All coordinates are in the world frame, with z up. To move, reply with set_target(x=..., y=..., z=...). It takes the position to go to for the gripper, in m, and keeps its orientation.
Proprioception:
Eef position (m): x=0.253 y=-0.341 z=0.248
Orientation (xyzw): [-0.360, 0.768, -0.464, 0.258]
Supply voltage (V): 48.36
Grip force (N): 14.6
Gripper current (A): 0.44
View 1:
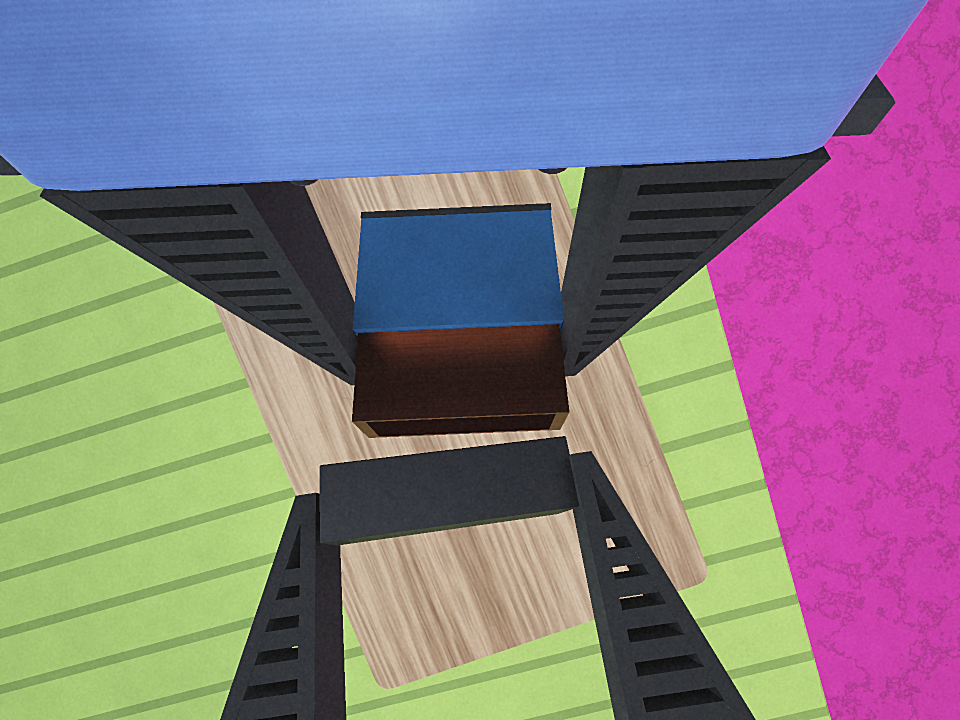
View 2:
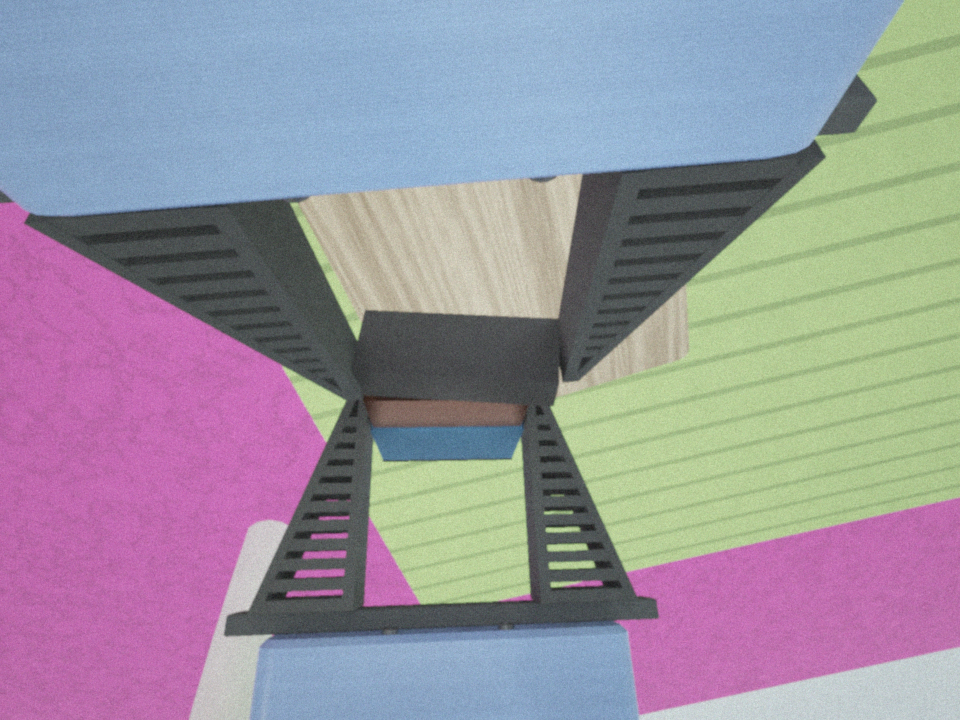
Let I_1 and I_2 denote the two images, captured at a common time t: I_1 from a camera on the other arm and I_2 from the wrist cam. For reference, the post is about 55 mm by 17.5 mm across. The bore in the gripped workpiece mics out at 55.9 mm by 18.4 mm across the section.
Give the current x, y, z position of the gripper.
x=0.253 y=-0.341 z=0.248

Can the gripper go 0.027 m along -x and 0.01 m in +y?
set_target(x=0.226, y=-0.331, z=0.248)
